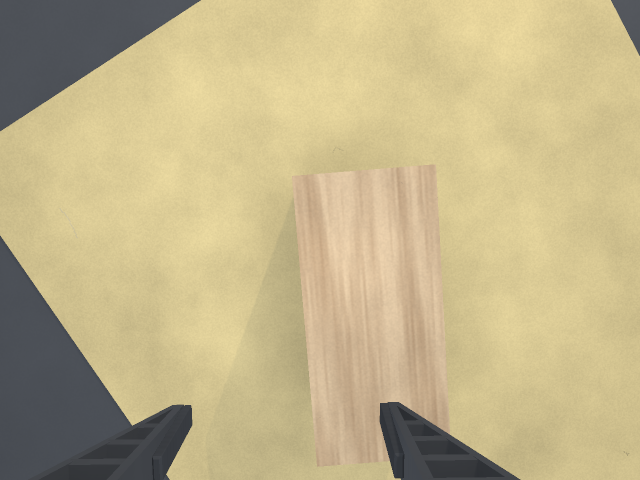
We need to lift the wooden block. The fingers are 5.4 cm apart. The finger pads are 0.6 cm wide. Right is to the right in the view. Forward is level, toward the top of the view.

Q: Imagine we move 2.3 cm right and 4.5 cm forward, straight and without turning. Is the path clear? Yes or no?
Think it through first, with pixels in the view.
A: Path of the gripper's tip: [286, 413] to [368, 260]
Height above the table: 6.6 cm to 6.6 cm
Nothing is in the way.
Answer: Yes
